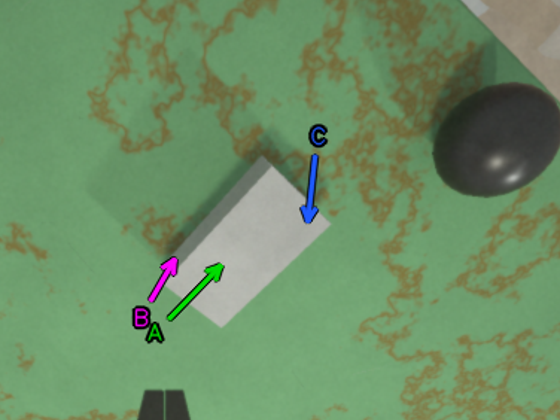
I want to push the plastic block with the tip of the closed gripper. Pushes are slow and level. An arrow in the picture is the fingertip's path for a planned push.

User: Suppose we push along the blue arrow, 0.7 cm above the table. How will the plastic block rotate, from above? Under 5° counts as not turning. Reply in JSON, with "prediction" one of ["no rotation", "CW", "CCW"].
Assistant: {"prediction": "CW"}
